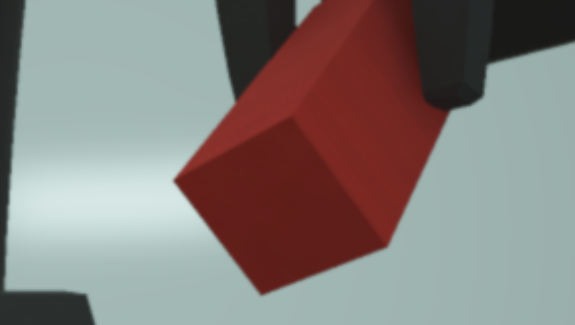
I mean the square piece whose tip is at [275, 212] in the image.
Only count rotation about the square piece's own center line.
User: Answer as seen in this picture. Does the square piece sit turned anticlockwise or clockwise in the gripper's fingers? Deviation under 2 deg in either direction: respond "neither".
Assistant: anticlockwise
